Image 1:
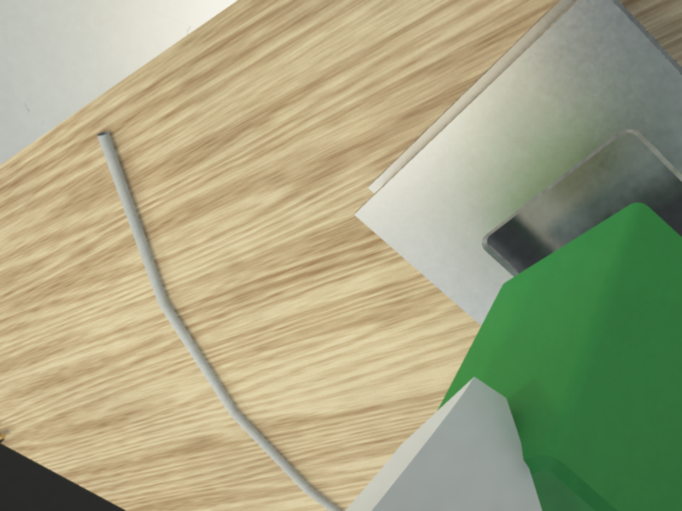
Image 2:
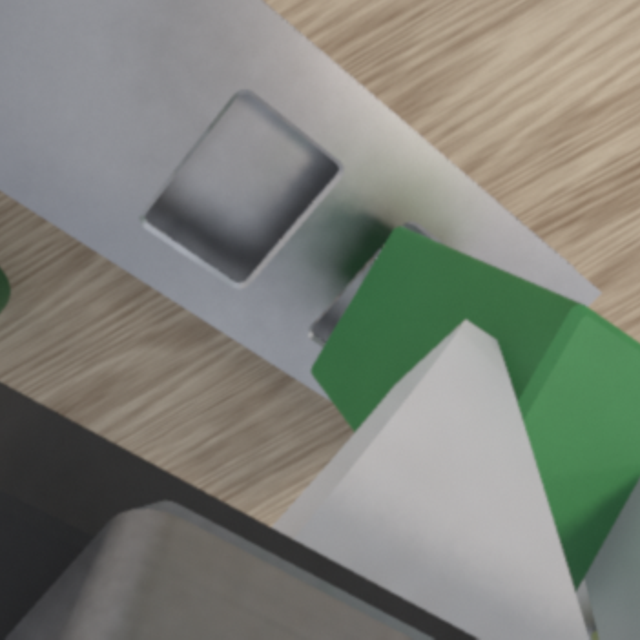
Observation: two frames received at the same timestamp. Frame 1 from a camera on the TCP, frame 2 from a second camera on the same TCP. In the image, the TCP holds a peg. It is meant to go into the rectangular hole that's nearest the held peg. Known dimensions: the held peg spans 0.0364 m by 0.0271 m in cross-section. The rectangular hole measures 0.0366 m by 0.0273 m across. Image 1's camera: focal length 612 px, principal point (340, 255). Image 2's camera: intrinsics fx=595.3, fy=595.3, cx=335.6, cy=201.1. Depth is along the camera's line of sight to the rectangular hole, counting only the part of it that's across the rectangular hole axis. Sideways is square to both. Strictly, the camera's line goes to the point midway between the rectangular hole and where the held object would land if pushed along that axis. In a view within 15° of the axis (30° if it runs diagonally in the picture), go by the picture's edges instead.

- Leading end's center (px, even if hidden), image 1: (613, 291)
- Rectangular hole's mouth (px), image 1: (595, 234)
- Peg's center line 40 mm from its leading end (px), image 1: (555, 462)
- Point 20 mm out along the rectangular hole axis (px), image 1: (603, 291)
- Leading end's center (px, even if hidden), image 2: (398, 323)
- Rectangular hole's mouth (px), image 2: (400, 310)
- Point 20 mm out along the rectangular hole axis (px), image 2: (419, 358)
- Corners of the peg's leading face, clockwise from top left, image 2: (396, 229), (476, 281), (400, 411), (313, 368)
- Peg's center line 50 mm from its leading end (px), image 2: (557, 445)
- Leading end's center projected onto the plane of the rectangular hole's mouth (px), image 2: (387, 294)
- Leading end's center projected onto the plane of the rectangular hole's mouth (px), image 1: (607, 254)
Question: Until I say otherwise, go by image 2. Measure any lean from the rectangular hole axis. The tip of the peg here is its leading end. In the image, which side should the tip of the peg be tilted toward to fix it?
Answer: Right
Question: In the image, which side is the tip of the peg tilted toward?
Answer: Left
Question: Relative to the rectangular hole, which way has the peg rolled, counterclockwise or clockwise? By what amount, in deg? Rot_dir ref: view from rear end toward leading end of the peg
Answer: Counterclockwise, 4°
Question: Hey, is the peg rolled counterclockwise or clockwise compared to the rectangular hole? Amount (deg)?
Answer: Counterclockwise, 4°
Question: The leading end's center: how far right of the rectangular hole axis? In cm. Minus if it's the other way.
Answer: -0.15
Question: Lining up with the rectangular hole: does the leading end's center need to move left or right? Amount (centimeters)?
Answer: Right, 0.15 cm
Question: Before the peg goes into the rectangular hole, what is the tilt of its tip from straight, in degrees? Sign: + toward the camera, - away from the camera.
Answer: -4°
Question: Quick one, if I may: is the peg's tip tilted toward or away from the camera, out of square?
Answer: Away
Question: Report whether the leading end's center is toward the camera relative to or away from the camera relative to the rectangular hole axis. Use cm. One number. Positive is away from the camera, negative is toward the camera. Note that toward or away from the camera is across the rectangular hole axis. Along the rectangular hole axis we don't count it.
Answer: -0.53
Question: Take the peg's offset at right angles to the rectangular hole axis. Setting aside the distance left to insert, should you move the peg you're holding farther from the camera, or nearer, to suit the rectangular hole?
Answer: Farther
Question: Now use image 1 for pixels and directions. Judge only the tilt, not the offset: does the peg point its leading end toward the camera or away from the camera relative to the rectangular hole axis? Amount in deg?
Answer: Toward, 4°
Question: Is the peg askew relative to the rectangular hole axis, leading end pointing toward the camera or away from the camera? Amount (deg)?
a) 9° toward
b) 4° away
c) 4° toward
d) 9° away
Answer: c
